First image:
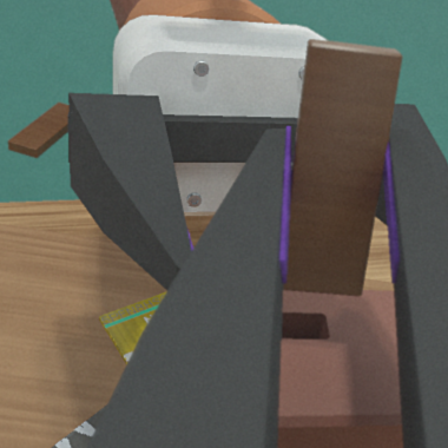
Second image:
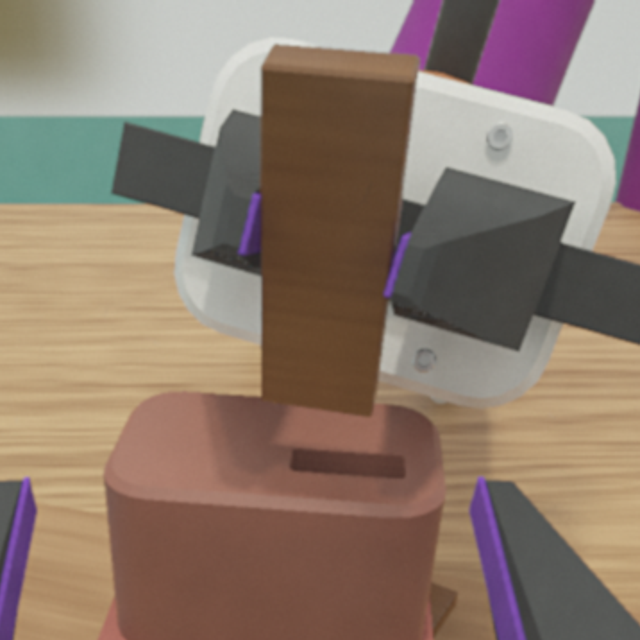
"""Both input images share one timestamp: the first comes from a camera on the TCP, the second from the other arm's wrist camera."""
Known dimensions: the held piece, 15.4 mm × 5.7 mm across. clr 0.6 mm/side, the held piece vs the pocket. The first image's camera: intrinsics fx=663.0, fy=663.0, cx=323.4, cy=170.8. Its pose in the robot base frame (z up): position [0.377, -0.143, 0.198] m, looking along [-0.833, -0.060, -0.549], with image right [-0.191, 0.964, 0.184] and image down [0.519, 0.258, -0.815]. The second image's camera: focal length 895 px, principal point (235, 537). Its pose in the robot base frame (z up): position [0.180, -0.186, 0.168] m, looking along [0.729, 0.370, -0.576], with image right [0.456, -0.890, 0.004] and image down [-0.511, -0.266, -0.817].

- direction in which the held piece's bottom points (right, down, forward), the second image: [0.02, 0.63, 0.77]

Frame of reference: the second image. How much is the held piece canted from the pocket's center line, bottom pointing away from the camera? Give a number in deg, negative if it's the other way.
16
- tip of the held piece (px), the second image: (319, 397)

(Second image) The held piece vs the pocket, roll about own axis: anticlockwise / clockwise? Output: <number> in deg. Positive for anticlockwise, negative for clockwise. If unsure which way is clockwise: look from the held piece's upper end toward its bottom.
-7

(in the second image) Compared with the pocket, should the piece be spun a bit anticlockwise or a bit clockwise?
anticlockwise
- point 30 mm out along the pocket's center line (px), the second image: (365, 256)
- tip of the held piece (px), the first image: (319, 286)
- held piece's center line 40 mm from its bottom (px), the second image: (337, 107)
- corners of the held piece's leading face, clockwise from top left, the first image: (280, 277), (356, 283), (359, 296), (280, 289)
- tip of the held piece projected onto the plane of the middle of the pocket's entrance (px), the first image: (310, 324)
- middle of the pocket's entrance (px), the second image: (347, 463)
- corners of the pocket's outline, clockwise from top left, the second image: (292, 447), (404, 455), (405, 479), (288, 471)
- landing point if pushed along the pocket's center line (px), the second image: (315, 461)
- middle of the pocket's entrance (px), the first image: (286, 325)
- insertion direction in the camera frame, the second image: [0.00, 0.82, 0.58]

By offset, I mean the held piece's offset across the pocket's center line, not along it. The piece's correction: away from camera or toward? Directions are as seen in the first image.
Toward the camera.

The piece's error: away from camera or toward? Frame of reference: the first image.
Away from the camera.
